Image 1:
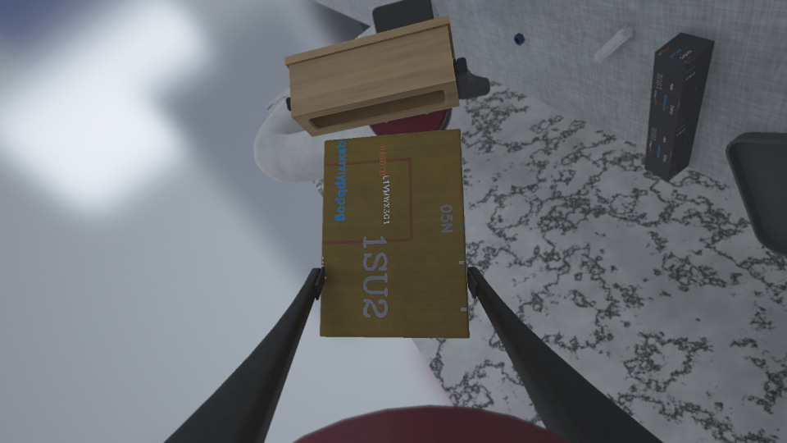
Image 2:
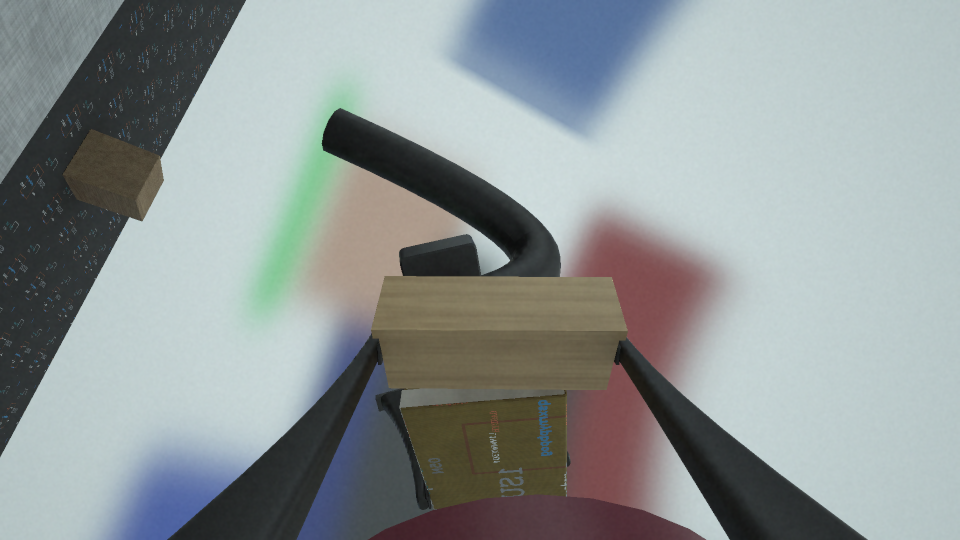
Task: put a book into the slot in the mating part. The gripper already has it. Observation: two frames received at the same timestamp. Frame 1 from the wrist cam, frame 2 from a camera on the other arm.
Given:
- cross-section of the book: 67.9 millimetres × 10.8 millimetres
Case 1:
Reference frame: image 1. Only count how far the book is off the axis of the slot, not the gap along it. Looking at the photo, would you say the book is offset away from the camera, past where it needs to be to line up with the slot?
Yes
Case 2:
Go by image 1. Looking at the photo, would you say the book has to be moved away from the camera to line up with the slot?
No
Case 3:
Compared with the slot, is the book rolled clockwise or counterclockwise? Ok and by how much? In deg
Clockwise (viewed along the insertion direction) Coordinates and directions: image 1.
2° clockwise
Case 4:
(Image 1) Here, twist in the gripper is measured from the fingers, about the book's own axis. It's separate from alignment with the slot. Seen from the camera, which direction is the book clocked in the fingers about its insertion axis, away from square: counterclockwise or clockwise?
counterclockwise
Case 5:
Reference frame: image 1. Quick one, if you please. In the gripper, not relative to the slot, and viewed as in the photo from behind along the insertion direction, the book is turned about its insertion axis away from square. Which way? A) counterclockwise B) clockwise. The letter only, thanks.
A
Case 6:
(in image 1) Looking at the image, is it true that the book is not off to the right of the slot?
No
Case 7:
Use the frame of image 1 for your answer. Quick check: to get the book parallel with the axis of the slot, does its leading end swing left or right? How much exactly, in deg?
5° left
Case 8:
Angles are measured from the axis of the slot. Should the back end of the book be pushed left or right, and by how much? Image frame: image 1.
Right, 5°
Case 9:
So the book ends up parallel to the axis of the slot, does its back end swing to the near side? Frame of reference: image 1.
Yes
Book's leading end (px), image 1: [392, 138]
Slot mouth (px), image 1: [376, 111]
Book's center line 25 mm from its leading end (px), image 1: [392, 187]
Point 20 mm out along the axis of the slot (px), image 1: [380, 148]
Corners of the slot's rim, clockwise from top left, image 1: [308, 119], [443, 90], [446, 102], [317, 130]
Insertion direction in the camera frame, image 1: [-0.10, -0.97, 0.24]
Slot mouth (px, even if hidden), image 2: [496, 363]
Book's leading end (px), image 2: [482, 392]
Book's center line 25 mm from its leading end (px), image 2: [488, 428]
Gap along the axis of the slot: 15 mm
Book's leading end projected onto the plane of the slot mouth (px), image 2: [482, 368]
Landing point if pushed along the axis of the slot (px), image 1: [389, 111]
